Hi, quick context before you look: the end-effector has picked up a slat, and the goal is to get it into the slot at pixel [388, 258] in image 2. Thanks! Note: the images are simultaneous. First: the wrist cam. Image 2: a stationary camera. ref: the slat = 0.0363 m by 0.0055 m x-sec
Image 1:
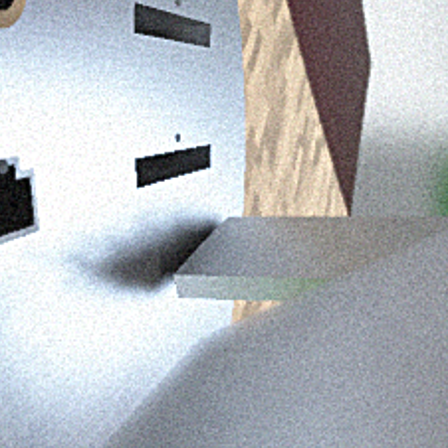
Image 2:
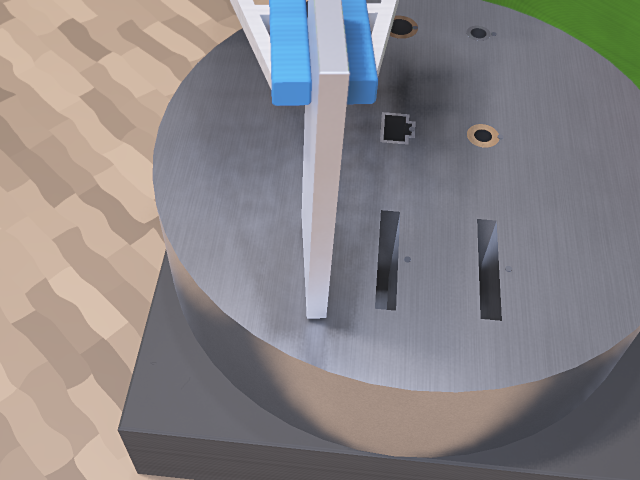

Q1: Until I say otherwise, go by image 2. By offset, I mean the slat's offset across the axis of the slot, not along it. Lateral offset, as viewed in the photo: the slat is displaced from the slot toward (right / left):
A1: Left
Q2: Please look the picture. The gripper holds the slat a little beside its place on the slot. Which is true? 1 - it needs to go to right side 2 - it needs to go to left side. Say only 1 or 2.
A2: 1
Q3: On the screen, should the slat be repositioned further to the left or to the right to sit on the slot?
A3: It should be repositioned further to the right.
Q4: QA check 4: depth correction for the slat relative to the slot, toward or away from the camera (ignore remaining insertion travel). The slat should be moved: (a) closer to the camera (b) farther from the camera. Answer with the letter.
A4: b
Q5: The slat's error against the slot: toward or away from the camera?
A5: Toward
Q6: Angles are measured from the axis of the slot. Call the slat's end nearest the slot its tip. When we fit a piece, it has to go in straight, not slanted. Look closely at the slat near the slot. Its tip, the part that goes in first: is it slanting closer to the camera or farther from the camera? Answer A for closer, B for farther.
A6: B
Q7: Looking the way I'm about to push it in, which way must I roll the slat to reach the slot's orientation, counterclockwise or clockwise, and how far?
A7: Clockwise, 9°.
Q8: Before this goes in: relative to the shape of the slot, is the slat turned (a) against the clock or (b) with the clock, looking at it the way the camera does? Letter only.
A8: a
